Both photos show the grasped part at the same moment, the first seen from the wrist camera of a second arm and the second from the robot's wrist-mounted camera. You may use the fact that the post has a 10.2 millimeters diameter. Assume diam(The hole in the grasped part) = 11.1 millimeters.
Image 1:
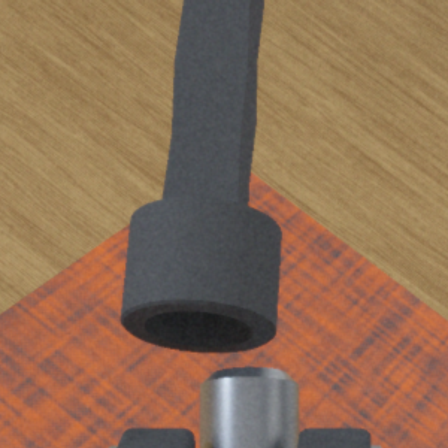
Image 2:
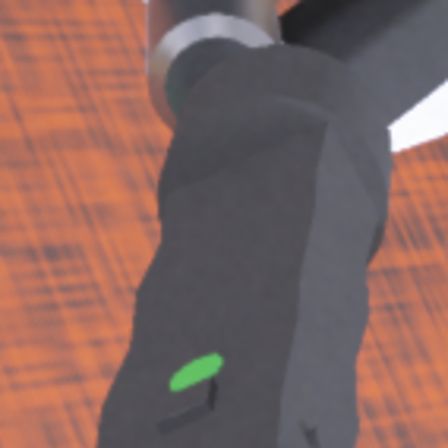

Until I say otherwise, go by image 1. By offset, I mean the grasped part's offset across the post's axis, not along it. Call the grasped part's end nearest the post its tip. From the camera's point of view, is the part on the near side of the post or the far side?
The near side.
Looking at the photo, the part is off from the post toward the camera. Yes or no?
Yes
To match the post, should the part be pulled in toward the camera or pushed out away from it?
Pushed out
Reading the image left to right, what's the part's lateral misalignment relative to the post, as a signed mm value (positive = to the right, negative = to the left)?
-5 mm
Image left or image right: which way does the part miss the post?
Image left
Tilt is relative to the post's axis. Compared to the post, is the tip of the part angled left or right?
Left.
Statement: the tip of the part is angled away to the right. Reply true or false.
false
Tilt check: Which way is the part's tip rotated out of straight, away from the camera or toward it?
The tip is rotated 5.8° toward the camera.
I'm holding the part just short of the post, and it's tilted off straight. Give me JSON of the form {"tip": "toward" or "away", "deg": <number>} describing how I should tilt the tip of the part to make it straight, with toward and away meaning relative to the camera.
{"tip": "away", "deg": 5.8}
